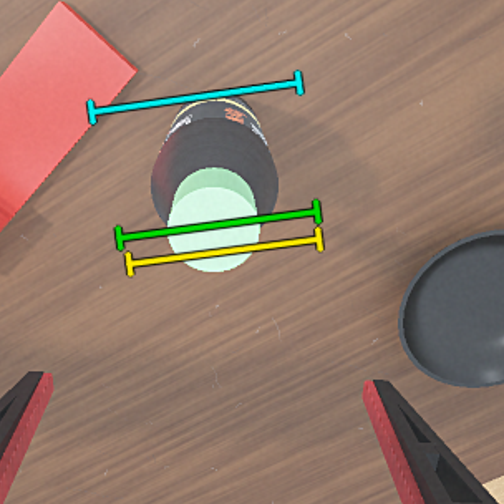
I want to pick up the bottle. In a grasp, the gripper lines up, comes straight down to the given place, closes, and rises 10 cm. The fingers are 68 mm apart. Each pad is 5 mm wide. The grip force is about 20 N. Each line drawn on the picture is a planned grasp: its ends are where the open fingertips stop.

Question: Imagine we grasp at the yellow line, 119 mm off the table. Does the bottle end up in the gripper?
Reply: No.
